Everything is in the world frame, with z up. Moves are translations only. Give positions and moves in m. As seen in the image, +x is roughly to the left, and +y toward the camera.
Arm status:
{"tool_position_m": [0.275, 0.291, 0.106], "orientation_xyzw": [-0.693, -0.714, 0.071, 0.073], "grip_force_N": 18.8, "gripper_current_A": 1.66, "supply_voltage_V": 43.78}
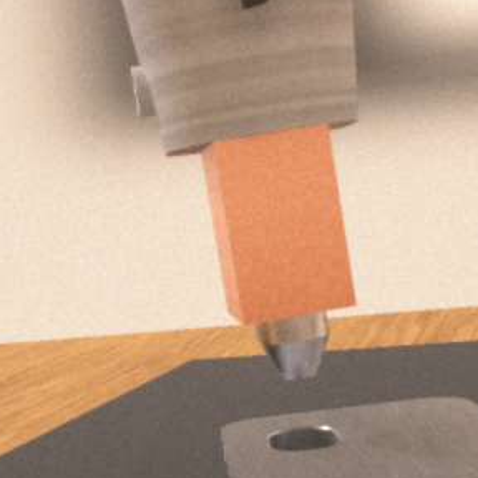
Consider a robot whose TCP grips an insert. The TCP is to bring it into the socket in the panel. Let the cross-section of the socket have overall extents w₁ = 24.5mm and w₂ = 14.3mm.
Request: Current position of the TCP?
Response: [0.275, 0.291, 0.106]
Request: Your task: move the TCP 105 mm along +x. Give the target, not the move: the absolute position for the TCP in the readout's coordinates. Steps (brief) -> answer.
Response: Now at [0.275, 0.291, 0.106]
Move by [0.105, 0.000, 0.000]
x: 0.275 + 0.105 = 0.380
y: 0.291 + 0.000 = 0.291
z: 0.106 + 0.000 = 0.106
=> [0.380, 0.291, 0.106]
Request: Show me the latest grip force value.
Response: 18.8 N
